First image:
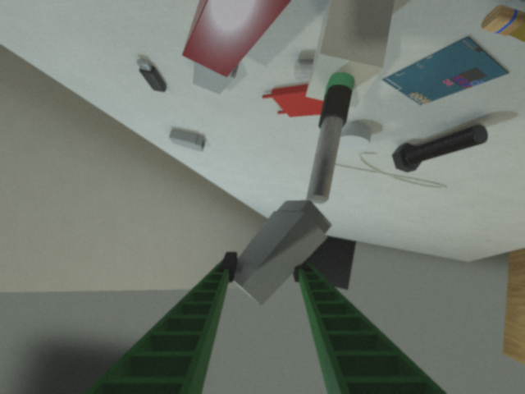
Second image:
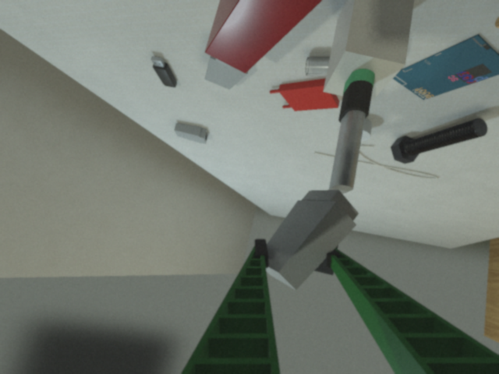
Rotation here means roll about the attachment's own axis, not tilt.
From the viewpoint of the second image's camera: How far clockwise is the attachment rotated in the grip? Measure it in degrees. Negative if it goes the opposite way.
28.8
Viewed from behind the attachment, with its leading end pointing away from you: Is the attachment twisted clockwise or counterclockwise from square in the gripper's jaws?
Clockwise
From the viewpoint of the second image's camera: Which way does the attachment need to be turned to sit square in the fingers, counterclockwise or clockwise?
Counterclockwise
